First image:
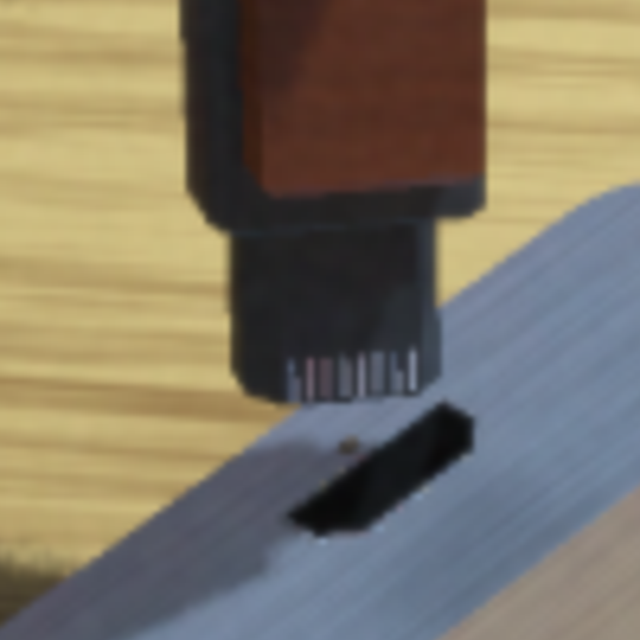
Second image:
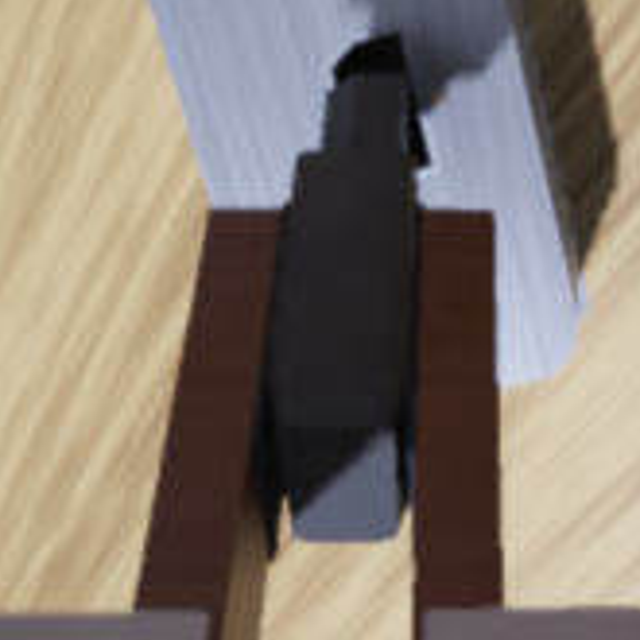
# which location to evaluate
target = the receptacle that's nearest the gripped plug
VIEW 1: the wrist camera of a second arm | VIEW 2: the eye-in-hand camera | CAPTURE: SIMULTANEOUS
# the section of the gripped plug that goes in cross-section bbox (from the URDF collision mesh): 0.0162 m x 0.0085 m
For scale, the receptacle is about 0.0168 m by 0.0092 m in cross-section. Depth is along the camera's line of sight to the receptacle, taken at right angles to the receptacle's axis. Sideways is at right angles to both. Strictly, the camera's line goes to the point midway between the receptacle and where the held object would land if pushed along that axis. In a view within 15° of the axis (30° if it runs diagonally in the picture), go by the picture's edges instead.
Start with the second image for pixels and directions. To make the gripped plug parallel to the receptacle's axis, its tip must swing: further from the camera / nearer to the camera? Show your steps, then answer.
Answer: Tip at [368, 129]
30 mm back along its center line: [352, 334]
If it were straight, that would be at [317, 215]
The difference has a component of 99.8 px further from the camera
At about 9.86 px/mm, that's 99.8 / 9.86 = 10.1 mm
Its rear end leans asin(10.1 / 30) = 20° that way, so its tip points nearer to the camera
=> further
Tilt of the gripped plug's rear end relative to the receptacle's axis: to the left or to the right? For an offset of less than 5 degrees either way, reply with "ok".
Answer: right
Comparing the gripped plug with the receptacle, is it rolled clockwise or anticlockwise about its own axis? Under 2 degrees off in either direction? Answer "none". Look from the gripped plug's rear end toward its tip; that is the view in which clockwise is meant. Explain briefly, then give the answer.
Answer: Across its tip, its midline runs from [329, 129] to [406, 129]
Matched to the receptacle, that would run from [331, 136] to [404, 122]
So it's rolled about 15° clockwise
=> clockwise
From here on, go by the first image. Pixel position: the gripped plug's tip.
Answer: [341, 384]
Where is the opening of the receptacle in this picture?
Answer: [391, 474]
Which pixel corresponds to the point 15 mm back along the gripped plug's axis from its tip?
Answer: [336, 207]
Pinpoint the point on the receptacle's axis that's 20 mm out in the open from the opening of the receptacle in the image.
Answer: [286, 284]
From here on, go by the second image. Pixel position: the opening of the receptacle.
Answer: [379, 108]
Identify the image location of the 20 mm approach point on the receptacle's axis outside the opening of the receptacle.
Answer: [352, 155]
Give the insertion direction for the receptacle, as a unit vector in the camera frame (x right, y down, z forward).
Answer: [0.04, -0.33, 0.94]
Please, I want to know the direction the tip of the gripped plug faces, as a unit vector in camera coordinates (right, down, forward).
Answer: [-0.03, -0.71, 0.70]
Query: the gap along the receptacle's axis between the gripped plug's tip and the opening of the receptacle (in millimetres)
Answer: 9.7 mm
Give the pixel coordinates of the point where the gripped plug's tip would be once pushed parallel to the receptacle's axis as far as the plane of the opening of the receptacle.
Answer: [380, 108]
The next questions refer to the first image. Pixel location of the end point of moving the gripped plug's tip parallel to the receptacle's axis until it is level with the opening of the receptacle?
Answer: [390, 474]
